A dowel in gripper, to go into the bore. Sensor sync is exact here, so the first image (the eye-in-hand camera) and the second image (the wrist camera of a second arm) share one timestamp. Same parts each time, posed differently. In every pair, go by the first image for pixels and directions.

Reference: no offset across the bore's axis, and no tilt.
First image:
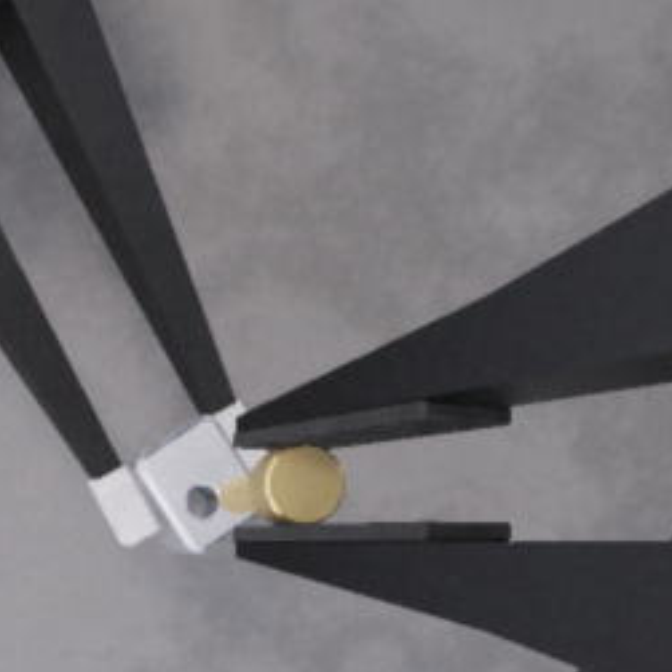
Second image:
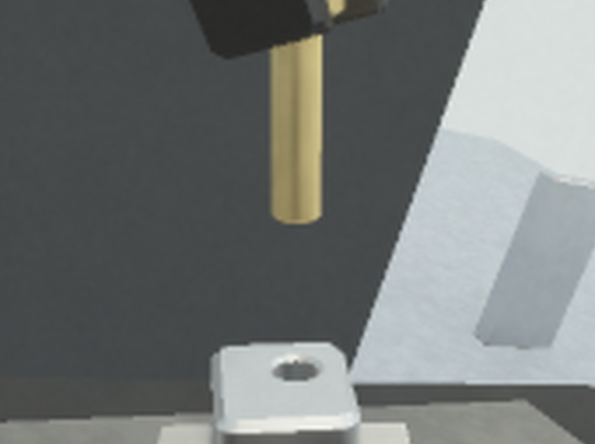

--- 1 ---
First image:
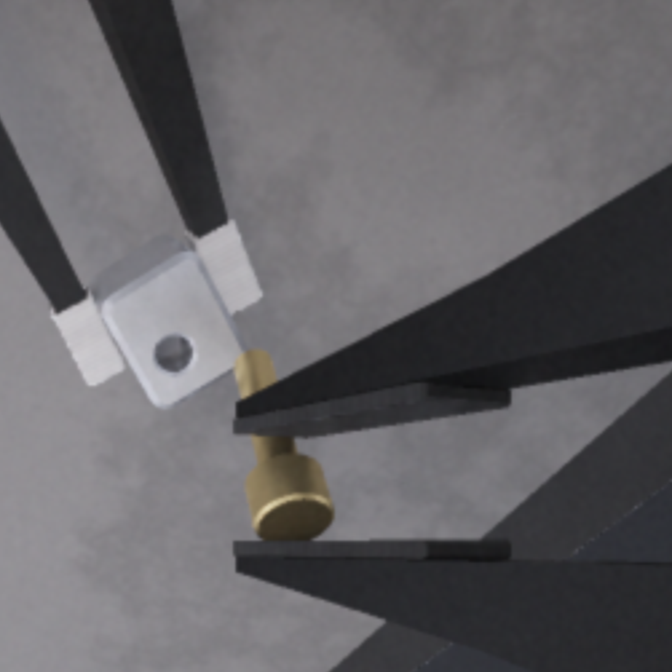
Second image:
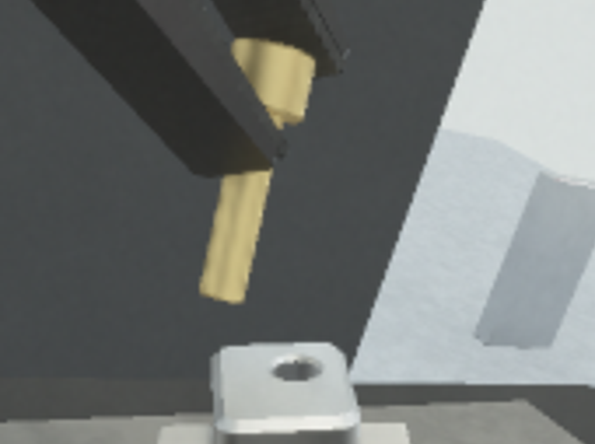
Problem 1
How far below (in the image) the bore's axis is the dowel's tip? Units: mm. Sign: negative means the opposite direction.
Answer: -0.7
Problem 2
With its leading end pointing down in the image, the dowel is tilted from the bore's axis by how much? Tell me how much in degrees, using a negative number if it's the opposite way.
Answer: -26
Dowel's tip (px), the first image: [252, 362]
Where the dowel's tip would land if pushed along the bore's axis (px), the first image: [239, 349]
